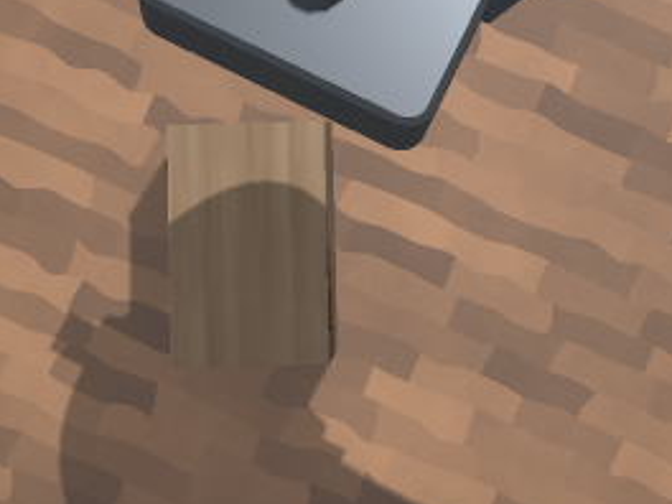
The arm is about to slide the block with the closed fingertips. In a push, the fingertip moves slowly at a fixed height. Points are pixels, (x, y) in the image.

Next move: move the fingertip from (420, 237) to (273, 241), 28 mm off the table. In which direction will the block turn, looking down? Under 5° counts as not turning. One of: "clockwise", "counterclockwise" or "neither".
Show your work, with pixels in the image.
In the image, it goes mostly left.
The center of mass is at (254, 240).
The push's line passes through the center of mass.
Pushing left, through the center of mass, slides it with almost no turn.
Answer: neither
